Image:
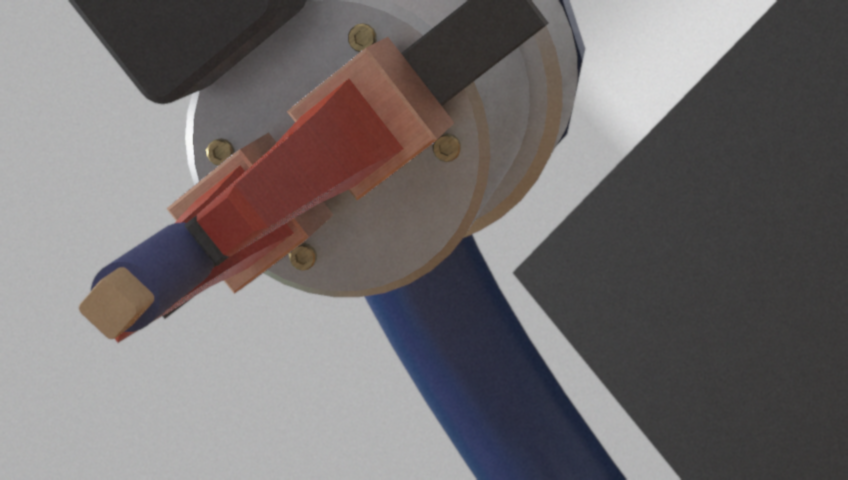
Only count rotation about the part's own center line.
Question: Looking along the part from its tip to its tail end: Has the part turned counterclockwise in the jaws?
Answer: yes
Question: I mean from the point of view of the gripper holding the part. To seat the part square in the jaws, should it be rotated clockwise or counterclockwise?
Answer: counterclockwise
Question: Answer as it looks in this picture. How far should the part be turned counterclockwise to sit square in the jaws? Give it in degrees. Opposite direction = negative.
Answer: -8.7
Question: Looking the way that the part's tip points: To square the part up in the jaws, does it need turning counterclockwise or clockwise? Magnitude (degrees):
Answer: counterclockwise, 8.7 deg
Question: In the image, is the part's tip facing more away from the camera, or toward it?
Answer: toward
